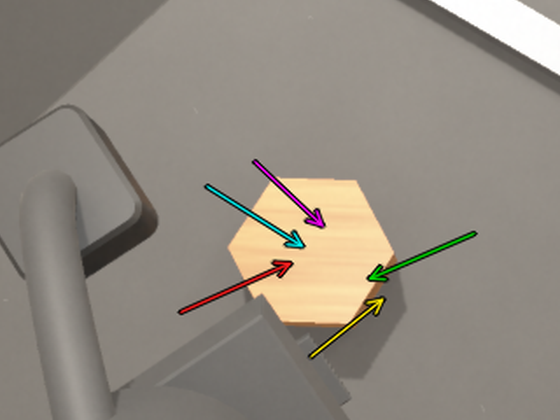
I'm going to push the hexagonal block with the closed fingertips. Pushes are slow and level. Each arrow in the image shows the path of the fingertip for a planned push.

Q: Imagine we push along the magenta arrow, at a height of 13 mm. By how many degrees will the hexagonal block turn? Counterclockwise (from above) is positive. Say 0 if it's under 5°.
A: -22
